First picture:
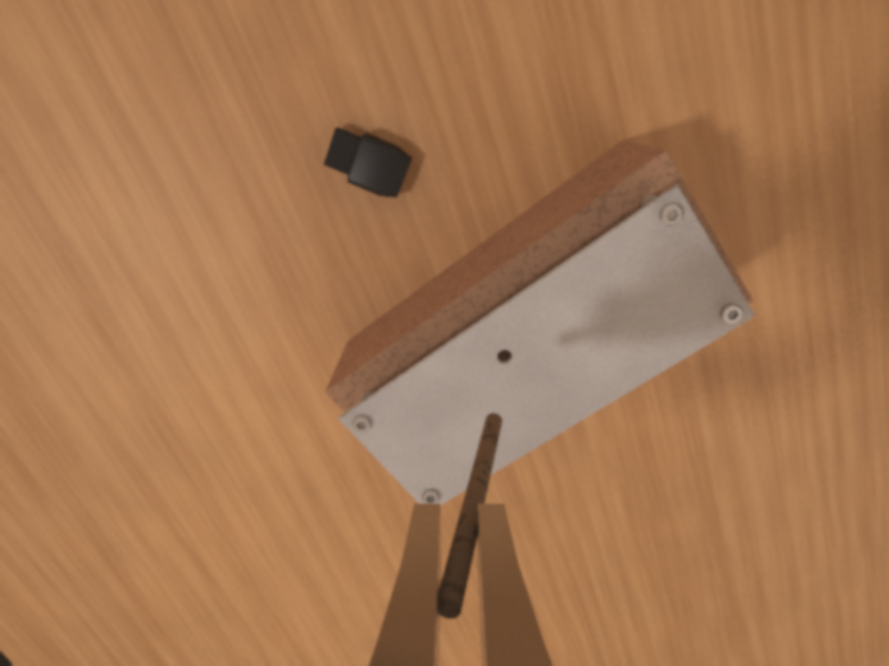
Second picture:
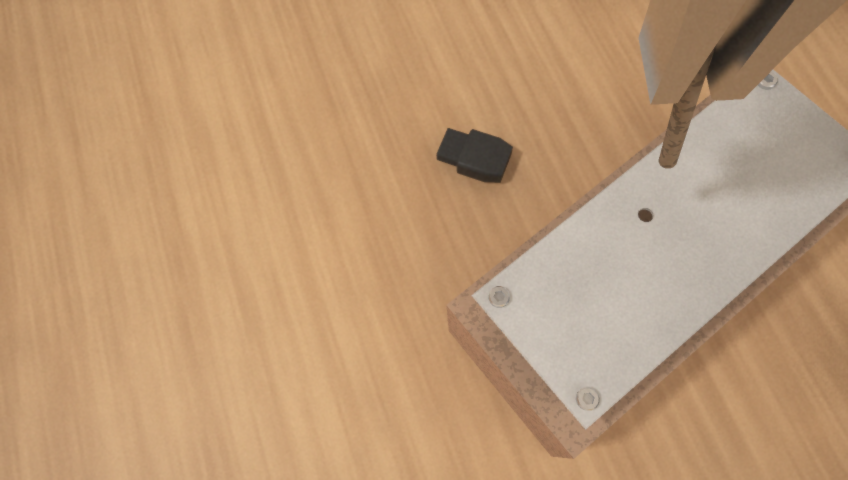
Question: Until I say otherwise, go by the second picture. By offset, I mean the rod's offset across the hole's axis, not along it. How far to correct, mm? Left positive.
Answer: -5.4 mm
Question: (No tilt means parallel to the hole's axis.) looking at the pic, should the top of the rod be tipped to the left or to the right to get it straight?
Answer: right
